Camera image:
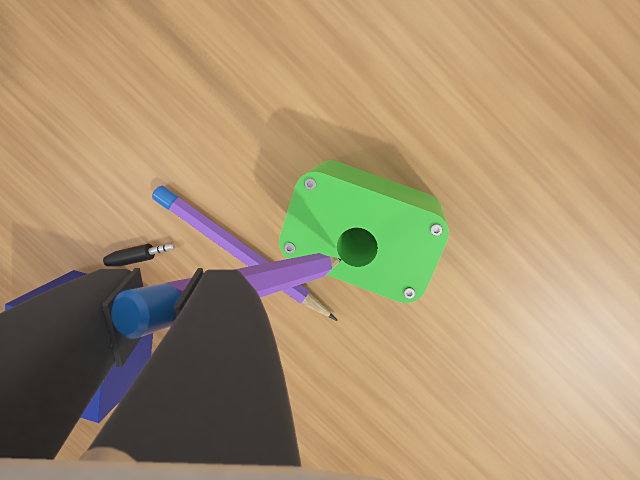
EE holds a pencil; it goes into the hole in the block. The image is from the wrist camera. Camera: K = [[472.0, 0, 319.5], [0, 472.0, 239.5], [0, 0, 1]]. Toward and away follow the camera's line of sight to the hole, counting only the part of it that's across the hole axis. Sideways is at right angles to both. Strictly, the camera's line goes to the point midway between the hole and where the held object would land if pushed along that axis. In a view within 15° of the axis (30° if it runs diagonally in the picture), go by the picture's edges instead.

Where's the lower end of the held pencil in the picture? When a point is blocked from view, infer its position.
(340, 259)

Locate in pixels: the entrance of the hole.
(357, 247)

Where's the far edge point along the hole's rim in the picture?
(349, 265)

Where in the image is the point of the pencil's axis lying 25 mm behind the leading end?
(315, 266)

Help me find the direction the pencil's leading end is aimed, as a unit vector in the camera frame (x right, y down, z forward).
[0.38, -0.05, 0.92]

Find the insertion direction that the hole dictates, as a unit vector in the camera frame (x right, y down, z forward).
[0.18, -0.28, 0.94]

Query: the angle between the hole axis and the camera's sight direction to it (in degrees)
18

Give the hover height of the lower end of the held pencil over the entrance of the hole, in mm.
5.5

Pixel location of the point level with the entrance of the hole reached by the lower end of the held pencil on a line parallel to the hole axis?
(342, 255)

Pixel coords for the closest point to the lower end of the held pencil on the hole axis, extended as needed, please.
(355, 251)

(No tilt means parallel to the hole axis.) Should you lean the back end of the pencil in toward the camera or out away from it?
away

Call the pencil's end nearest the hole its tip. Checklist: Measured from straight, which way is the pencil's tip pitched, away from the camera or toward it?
The tip is pitched 8° away from the camera.

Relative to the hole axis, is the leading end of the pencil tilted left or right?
right

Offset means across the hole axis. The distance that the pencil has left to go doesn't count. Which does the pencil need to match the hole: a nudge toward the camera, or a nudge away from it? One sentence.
It needs a nudge toward the camera.

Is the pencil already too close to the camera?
No
